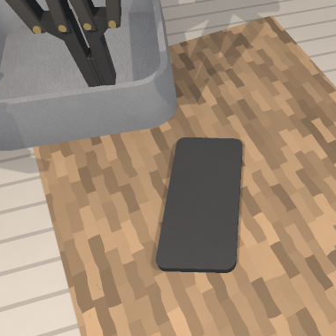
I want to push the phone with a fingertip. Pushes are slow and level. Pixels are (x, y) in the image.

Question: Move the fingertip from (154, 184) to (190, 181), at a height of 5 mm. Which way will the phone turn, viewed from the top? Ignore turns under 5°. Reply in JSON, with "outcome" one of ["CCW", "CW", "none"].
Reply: {"outcome": "CW"}
